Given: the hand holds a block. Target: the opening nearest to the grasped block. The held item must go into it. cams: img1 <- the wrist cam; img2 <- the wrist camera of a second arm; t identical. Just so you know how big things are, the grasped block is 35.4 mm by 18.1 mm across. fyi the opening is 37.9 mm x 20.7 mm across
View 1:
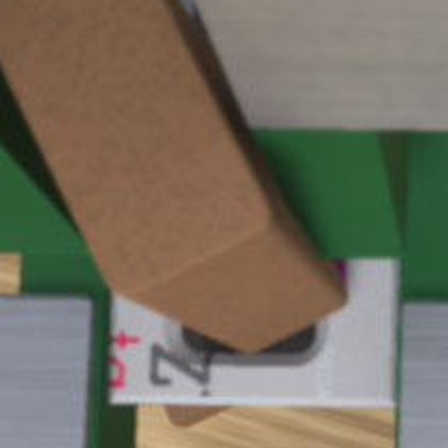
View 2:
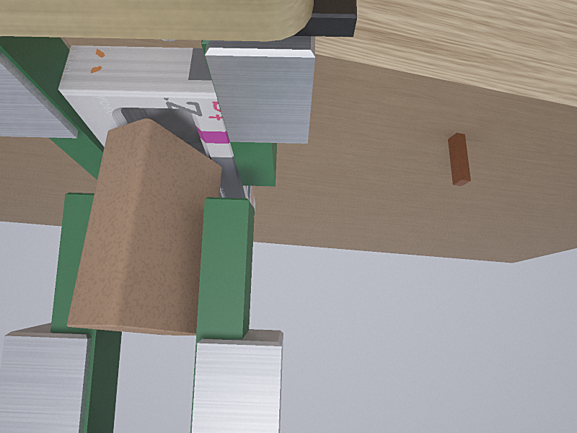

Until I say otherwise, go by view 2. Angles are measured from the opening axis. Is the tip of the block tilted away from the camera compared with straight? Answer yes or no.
no
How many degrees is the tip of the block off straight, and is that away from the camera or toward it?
2.6°, toward the camera
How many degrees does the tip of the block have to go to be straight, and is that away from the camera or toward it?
2.6°, away from the camera
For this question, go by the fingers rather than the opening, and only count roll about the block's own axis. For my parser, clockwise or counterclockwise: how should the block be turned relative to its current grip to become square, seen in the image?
clockwise
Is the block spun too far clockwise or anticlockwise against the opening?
anticlockwise
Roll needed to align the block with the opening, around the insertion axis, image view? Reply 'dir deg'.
cw 27.7
